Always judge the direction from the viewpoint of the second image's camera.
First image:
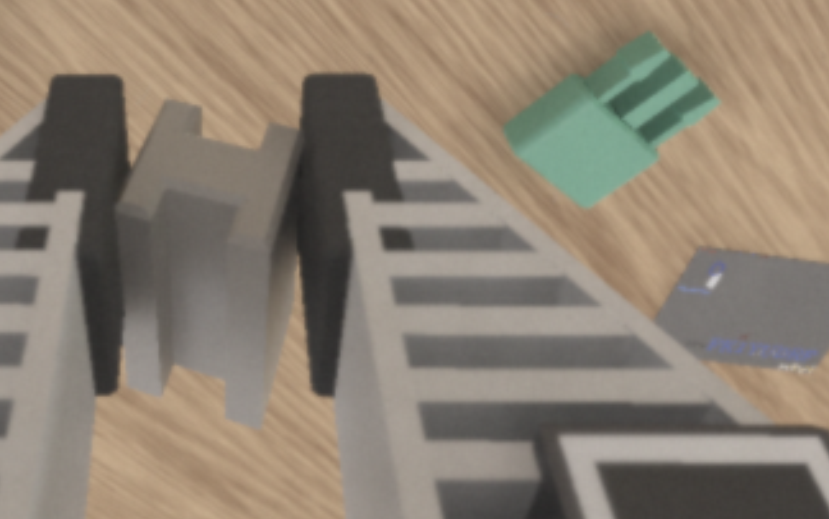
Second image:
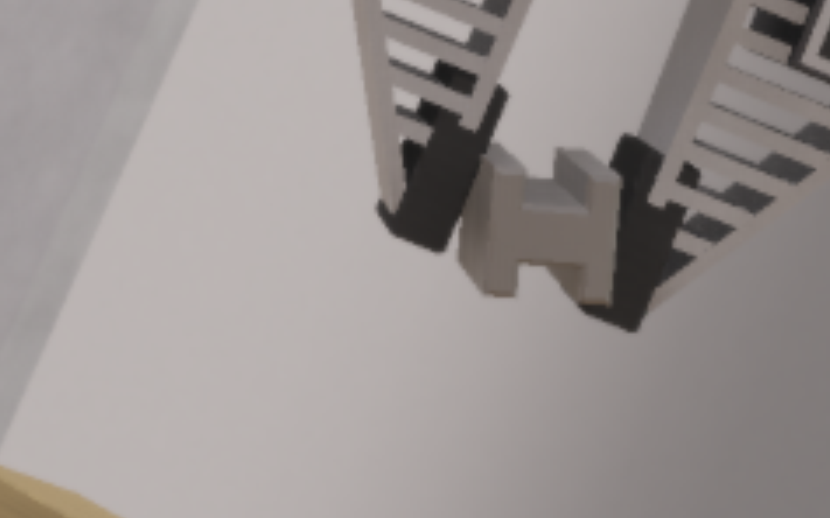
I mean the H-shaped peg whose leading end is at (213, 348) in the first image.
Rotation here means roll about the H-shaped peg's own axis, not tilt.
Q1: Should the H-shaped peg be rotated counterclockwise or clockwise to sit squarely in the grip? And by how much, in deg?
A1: 18° clockwise
